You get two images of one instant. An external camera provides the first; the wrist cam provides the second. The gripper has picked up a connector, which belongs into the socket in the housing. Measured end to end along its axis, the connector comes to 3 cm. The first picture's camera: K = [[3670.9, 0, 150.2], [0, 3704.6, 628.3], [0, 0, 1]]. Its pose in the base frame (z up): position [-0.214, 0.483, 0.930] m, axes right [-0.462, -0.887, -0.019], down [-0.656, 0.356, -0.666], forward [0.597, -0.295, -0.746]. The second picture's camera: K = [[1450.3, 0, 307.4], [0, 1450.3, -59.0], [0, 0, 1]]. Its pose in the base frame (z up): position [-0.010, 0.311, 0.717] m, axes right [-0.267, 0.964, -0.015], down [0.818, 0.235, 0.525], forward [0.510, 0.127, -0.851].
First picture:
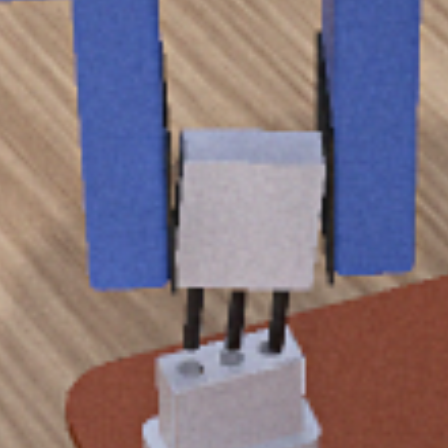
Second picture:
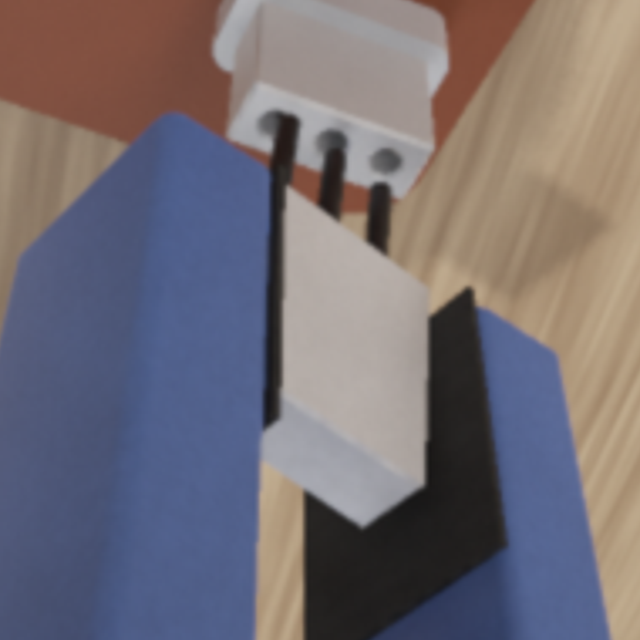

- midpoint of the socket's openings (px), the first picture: (231, 356)
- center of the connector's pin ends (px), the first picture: (233, 346)
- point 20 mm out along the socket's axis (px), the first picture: (230, 231)
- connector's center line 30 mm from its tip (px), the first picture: (252, 149)
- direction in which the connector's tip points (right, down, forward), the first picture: [-0.06, 0.69, 0.73]
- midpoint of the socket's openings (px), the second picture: (330, 144)
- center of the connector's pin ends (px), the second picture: (335, 156)
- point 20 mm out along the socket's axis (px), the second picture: (330, 320)
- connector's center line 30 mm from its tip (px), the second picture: (301, 442)
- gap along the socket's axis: 2.5 mm
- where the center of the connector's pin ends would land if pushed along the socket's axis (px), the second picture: (335, 137)
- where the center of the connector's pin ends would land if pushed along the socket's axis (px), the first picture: (233, 361)
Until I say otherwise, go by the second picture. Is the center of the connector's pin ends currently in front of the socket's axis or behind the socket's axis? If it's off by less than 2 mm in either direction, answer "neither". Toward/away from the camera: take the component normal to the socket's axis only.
neither
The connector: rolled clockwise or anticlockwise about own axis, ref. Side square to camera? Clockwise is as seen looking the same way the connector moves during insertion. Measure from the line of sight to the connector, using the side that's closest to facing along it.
clockwise
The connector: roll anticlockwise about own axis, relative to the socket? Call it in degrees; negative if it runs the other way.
-16
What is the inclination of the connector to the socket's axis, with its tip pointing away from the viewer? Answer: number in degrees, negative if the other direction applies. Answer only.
2
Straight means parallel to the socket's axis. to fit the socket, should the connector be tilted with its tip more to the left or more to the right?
left
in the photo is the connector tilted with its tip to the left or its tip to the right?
right
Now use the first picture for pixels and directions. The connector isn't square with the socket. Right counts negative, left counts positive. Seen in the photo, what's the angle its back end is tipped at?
-4°
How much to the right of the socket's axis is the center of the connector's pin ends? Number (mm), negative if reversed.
0.3
